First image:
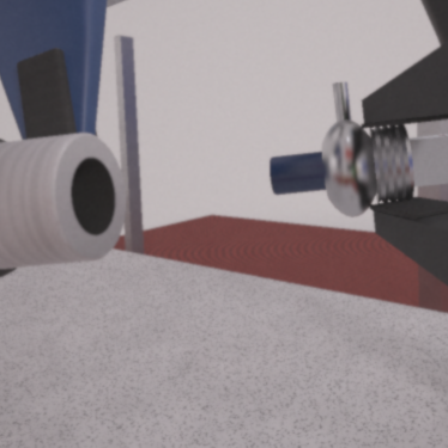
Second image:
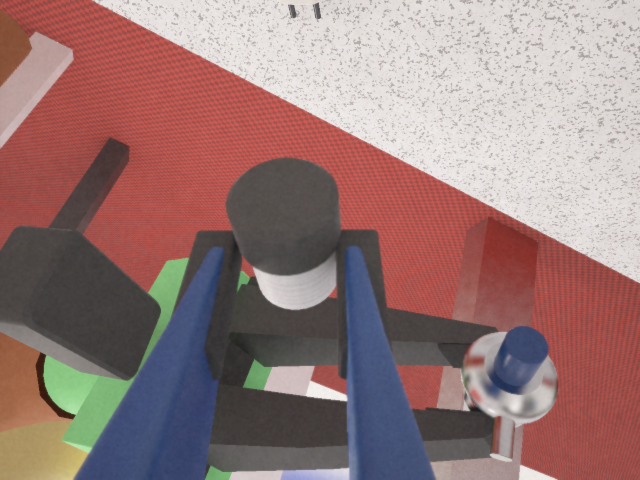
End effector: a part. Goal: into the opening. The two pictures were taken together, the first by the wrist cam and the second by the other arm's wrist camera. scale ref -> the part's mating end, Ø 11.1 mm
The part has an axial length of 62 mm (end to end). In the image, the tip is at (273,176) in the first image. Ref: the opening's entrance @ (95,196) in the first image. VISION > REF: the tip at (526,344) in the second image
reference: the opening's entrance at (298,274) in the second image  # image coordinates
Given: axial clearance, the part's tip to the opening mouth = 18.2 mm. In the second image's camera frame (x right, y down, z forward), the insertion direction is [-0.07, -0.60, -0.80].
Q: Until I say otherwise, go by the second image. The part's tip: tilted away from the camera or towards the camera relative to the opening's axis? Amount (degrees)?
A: 0 degrees

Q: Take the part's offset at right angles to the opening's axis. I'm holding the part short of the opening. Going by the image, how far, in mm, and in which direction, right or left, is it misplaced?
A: 59 mm, right

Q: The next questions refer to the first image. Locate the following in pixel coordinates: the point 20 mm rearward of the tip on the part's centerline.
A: (343,168)

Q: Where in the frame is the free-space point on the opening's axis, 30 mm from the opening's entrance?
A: (280,177)

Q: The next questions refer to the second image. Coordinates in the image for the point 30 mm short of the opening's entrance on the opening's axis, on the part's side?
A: (310,328)

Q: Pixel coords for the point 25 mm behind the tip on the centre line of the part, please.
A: (506,380)

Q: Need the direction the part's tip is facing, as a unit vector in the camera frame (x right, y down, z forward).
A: [-0.07, -0.60, -0.79]

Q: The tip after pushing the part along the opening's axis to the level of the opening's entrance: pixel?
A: (546,310)

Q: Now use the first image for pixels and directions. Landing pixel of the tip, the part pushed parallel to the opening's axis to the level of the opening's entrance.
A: (210,182)
